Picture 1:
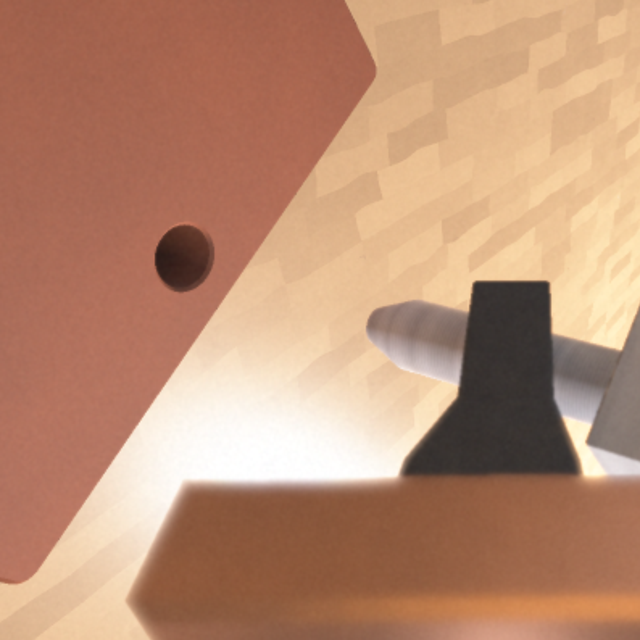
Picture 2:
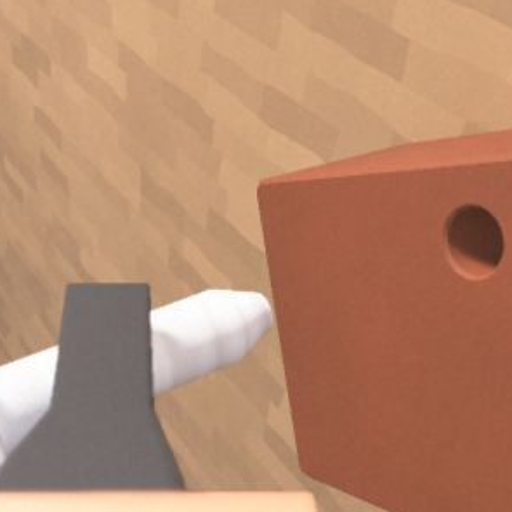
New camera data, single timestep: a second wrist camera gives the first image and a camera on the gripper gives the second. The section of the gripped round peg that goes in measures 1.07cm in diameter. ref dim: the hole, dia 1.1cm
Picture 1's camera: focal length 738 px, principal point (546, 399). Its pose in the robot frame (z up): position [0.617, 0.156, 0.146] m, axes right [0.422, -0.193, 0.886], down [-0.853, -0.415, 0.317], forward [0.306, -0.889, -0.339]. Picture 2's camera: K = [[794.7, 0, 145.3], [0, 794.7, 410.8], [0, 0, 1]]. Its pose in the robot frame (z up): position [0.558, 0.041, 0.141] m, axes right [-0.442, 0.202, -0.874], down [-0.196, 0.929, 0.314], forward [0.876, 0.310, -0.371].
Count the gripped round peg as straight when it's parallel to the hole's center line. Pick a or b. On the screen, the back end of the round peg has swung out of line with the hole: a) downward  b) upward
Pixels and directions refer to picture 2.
a
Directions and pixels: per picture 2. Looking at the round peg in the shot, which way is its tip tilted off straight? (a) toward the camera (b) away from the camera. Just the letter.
a
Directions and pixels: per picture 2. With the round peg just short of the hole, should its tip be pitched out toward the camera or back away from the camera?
Back away from the camera
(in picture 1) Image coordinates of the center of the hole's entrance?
(185, 257)
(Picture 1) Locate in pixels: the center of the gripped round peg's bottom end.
(377, 325)
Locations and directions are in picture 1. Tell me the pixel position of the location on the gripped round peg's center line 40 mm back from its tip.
(622, 392)
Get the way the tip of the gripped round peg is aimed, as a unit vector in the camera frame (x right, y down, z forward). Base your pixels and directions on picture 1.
[-0.89, -0.26, 0.38]
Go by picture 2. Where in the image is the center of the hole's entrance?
(472, 242)
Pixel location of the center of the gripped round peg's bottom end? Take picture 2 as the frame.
(261, 312)
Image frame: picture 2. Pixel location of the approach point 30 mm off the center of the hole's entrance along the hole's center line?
(321, 291)
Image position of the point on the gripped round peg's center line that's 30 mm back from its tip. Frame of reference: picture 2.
(65, 388)
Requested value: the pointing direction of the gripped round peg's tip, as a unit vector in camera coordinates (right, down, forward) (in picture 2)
[0.88, -0.36, 0.32]
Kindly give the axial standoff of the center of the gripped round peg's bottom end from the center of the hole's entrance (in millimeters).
40.7 mm
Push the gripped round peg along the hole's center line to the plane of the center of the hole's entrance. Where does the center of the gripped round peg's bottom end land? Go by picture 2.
(472, 243)
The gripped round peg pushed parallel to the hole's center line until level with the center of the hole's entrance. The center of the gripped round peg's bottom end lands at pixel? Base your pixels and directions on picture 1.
(184, 257)
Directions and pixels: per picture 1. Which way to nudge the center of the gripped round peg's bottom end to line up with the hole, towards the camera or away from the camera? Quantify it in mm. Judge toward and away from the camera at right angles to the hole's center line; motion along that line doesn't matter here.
away, 0.1 mm
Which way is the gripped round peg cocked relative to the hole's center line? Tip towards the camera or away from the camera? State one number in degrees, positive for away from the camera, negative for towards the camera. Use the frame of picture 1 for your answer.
3
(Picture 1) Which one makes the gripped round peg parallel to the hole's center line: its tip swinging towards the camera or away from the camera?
towards
